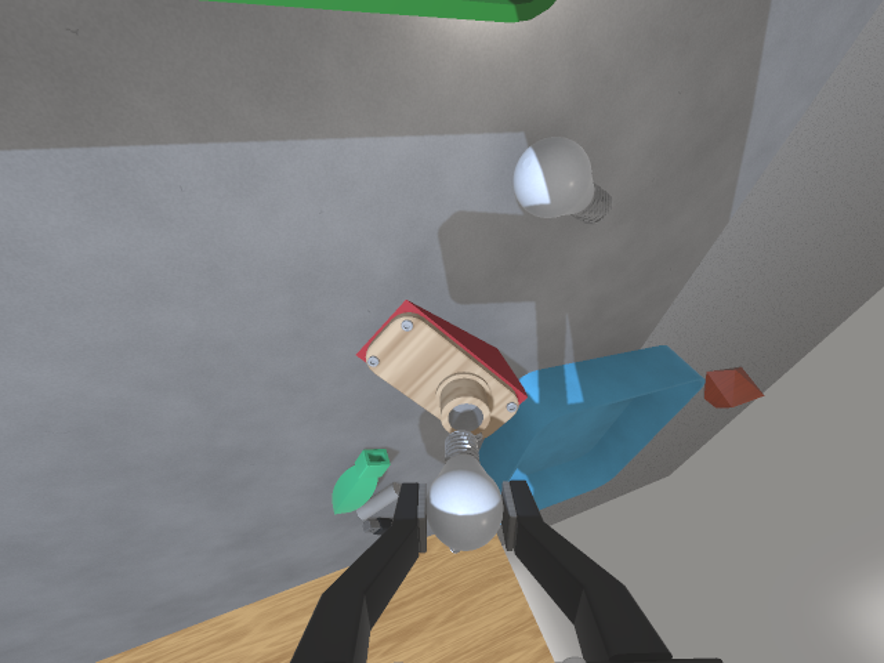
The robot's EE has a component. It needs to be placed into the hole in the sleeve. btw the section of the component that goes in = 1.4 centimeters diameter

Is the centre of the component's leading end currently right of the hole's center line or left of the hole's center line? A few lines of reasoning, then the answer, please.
Leading end at [461, 441], hole at [465, 418]
Gap along the axis ≈ 9.9 mm
Pushed straight in, it lands at [459, 425]
Its miss has a component of 6.9 px left
Scale that way ≈ 2.29 px/mm
Offset = 6.9 / 2.29 = 3.0 mm
Answer: left
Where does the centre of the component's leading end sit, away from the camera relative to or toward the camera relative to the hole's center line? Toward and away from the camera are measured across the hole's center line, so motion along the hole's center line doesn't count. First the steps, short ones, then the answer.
Leading end at [461, 441], hole at [465, 418]
Gap along the axis ≈ 9.9 mm
Pushed straight in, it lands at [459, 425]
Its miss has a component of 7.2 px away from the camera
Scale that way ≈ 1.82 px/mm
Offset = 7.2 / 1.82 = 4.0 mm
Answer: away
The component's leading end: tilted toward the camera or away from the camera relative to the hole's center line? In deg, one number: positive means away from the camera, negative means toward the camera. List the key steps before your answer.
Leading end at [461, 441]
30 mm back along its center line: [464, 505]
If it were straight, that would be at [466, 502]
The difference has a component of 2.5 px away from the camera
At about 2.03 px/mm, that's 2.5 / 2.03 = 1.2 mm
Its rear end leans asin(1.2 / 30) = 2° that way, so its leading end points toward the camera
Answer: -2
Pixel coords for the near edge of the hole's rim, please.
[464, 403]
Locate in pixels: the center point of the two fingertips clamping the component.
[463, 498]
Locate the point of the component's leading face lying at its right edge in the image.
[477, 440]
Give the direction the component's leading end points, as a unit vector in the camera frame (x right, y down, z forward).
[0.01, -0.47, 0.88]
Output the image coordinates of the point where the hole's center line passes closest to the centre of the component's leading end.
[467, 433]
